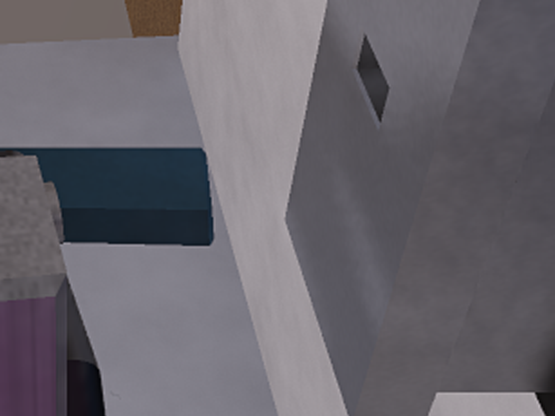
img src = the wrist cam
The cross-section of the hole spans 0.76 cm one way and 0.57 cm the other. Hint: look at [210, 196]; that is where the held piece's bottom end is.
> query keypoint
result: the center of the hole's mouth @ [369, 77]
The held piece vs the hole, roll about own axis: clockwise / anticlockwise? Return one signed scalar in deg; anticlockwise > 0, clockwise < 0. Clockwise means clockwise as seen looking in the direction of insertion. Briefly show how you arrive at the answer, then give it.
Across its tip, its midline runs from [207, 169] to [213, 224]
Matched to the hole, that would run from [207, 168] to [213, 225]
So it's rolled about 1° anticlockwise
Answer: 1

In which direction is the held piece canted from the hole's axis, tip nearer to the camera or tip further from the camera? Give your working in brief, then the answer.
If it were straight, the held piece would be seen about 79° from end-on
It's seen about 89° from end-on
Its tail end leans 89 - 79 = 10° further from the camera, so its tip points nearer to the camera
Answer: nearer

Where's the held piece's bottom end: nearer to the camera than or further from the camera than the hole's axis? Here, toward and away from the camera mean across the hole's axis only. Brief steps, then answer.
Tip at [210, 196], hole at [369, 77]
Gap along the axis ≈ 17.7 mm
Pushed straight in, it lands at [414, 191]
Its miss has a component of 26.6 px nearer to the camera
Scale that way ≈ 3.65 px/mm
Offset = 26.6 / 3.65 = 7.3 mm
Answer: nearer

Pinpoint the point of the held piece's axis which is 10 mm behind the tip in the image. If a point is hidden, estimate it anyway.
[98, 194]

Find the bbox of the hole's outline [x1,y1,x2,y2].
[353, 29, 387, 126]

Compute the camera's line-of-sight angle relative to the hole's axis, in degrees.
73°

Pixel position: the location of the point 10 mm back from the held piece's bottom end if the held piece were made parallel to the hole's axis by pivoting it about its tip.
[99, 199]
